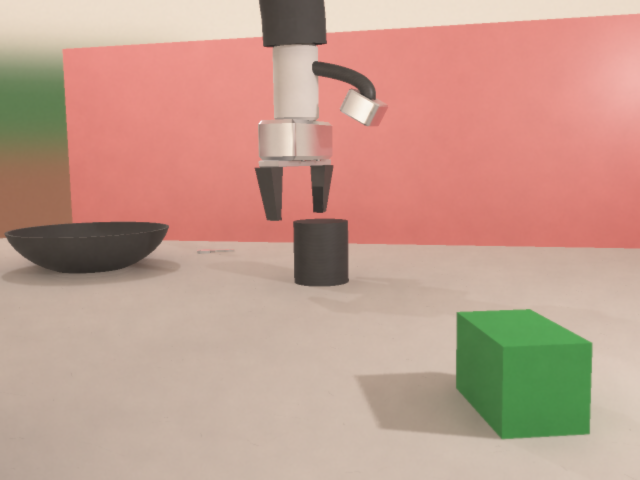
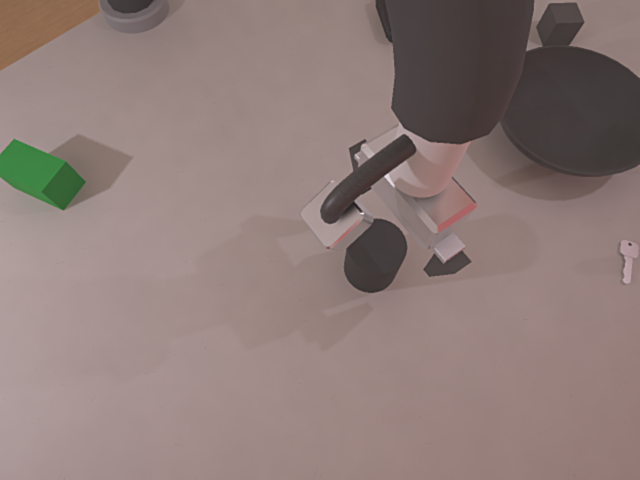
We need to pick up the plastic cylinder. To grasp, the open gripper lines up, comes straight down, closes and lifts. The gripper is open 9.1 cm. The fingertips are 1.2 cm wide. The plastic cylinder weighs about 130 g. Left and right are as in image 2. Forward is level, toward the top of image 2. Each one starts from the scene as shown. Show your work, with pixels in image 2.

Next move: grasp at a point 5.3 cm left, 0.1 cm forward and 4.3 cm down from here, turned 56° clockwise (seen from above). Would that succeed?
Open fingertips: [319, 284] and [352, 207]
Their height above the table: 2.3 cm
Way in: clear.
Between the pads: nothing. They close 0.6 cm to the side of it.
Answer: No.

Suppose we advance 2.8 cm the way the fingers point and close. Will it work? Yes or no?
Open fingertips: [363, 205] and [421, 276]
Their height above the table: 3.8 cm
Way in: clear.
The fingers overlap it by 2.4 cm from their tips.
They meet a corner or a slope.
That's too steep for friction to hold.
Answer: No

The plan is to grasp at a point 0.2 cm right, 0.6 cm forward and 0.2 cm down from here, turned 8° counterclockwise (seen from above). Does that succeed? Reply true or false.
Open fingertips: [363, 190] and [433, 256]
Their height above the table: 6.4 cm
Way in: clear.
Between the pads: nothing. They close 0.2 cm short of it.
Answer: false
